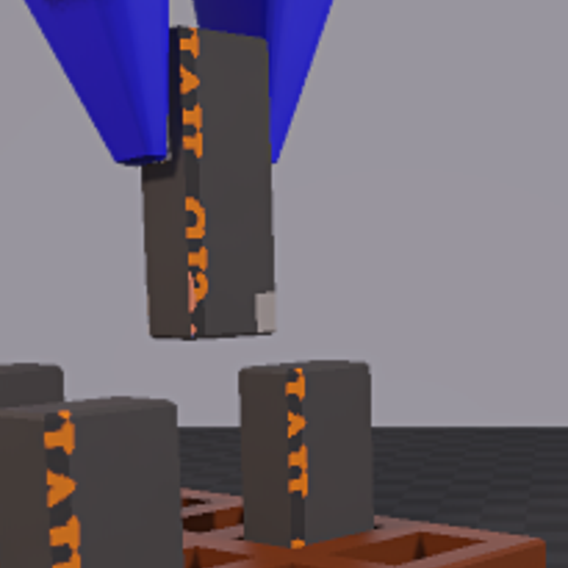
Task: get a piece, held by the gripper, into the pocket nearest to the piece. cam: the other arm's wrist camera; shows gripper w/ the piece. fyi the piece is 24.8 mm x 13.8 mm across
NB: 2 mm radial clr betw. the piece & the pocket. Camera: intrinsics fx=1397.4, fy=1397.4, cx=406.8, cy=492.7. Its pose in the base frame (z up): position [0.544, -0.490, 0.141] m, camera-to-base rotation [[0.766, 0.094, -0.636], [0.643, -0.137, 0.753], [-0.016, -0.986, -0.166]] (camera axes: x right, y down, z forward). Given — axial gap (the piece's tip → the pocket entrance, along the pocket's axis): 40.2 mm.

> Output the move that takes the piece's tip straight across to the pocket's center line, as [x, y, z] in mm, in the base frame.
[0.7, -0.1, 0.0]
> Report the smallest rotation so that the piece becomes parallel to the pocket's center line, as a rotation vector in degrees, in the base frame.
[0, 0, 0]
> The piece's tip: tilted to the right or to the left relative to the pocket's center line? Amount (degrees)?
0 degrees
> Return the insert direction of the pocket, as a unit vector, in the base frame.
[0.00, 0.00, -1.00]
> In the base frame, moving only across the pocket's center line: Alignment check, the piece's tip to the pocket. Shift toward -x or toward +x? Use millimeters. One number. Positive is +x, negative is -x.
1
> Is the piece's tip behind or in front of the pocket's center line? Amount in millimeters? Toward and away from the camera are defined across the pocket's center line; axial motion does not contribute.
Hard to tell from this view: probably between 4 mm in front and 10 mm behind. A closer look or another angle would help.
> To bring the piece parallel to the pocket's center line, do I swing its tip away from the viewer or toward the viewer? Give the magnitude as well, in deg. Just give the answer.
0 degrees
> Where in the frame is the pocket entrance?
(222, 518)
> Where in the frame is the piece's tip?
(213, 336)
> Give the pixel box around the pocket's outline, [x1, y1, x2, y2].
[145, 505, 296, 533]
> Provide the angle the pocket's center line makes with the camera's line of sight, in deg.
80 degrees
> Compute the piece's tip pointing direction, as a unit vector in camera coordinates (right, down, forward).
[0.01, 0.99, 0.16]
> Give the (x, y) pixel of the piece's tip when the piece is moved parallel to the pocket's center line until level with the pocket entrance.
(220, 518)
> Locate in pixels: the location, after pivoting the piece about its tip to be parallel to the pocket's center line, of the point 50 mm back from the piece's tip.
(204, 100)
